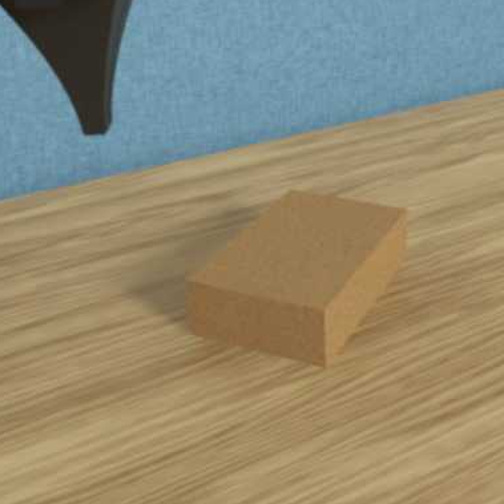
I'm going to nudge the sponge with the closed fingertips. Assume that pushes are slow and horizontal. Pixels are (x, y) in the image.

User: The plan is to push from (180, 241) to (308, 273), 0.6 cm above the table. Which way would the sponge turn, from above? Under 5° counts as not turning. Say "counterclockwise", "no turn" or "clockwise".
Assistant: clockwise
